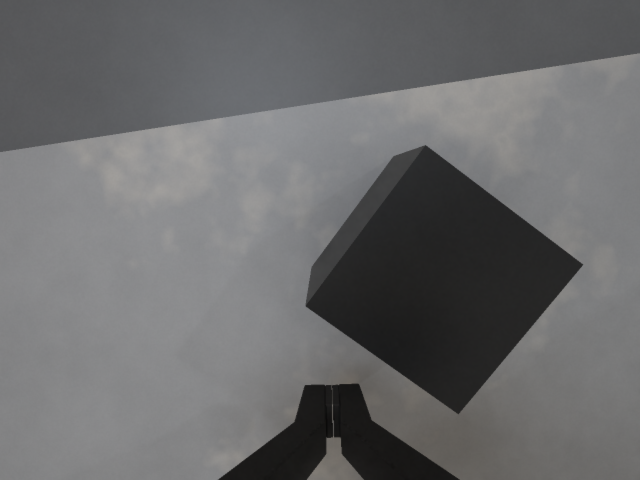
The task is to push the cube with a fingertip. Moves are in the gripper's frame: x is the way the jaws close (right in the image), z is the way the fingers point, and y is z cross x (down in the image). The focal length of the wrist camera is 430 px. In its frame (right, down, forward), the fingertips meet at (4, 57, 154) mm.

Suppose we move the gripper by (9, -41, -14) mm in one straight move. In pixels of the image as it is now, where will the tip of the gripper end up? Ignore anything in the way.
(357, 298)

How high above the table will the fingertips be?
59 mm

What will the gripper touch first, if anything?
The cube

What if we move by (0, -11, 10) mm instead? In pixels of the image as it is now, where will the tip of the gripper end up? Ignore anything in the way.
(331, 358)
